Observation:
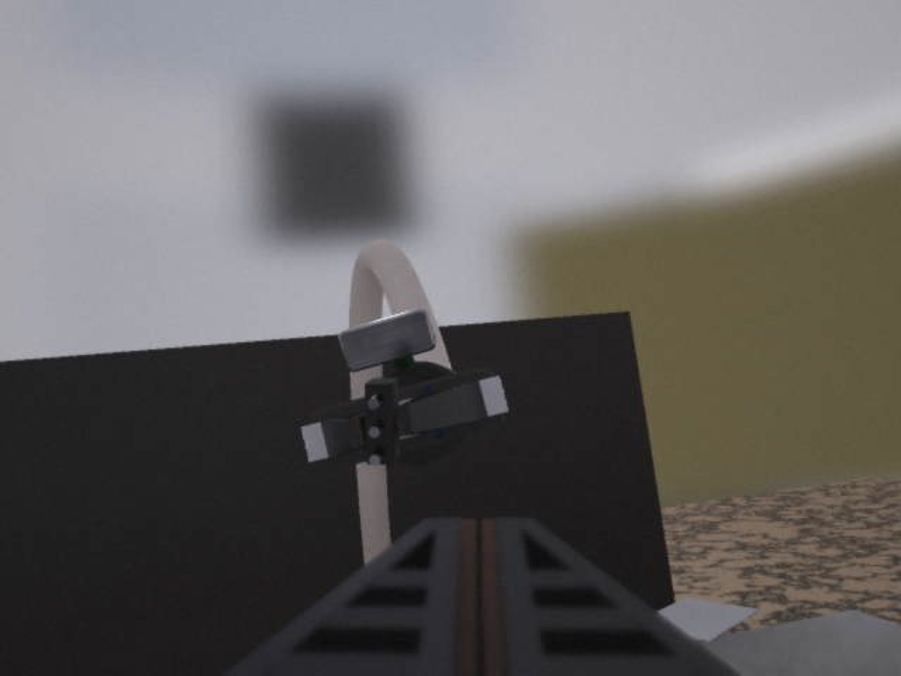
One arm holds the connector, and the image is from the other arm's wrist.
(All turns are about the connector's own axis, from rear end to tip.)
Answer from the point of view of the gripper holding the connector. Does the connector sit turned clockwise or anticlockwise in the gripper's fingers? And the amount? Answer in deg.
14° anticlockwise
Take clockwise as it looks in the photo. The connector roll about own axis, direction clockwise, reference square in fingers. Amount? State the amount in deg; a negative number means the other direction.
14
